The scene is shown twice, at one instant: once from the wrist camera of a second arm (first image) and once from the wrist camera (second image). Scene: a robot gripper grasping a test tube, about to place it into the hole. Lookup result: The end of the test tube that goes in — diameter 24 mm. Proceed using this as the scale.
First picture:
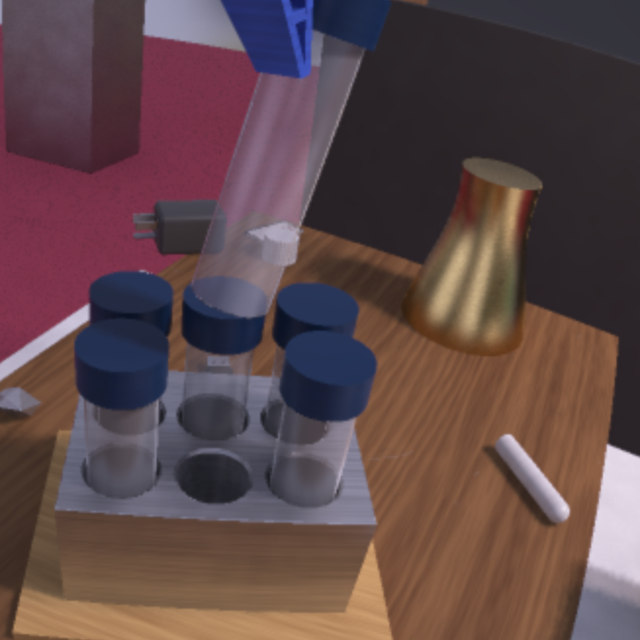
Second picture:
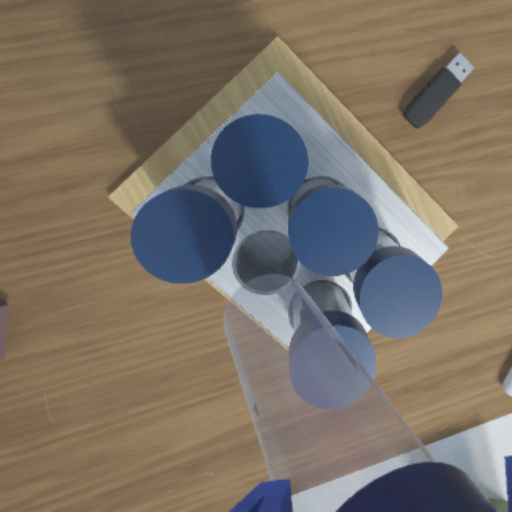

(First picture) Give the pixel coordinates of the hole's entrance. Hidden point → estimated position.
[213, 475]
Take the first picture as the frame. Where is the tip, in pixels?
[229, 298]
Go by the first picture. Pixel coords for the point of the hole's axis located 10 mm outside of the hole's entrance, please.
[216, 453]
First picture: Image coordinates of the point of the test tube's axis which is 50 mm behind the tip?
[285, 138]
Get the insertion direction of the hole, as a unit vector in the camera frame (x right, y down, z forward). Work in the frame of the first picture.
[-0.06, 0.82, 0.57]
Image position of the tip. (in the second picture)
[267, 313]
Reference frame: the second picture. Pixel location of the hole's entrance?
[266, 262]
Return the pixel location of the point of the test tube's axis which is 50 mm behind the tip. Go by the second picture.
[324, 421]
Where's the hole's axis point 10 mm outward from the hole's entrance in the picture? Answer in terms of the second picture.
[266, 269]
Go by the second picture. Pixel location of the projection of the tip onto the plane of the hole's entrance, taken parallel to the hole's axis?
[271, 255]
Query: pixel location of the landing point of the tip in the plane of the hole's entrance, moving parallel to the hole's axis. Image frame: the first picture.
[211, 467]
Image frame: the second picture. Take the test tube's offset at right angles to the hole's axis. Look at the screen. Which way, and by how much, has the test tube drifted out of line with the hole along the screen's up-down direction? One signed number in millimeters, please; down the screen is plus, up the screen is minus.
-3.1 mm
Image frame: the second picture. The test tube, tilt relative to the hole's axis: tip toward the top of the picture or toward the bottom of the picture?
Up
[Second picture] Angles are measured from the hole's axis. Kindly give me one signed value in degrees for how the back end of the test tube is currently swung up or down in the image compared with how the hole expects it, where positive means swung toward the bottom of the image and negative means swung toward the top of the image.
+5°
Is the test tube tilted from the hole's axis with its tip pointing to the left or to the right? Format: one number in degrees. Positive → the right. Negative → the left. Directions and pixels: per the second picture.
-13
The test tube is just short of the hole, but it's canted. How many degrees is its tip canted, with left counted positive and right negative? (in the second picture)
+13°
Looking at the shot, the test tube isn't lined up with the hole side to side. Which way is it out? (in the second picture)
Right
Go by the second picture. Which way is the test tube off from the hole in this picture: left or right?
right
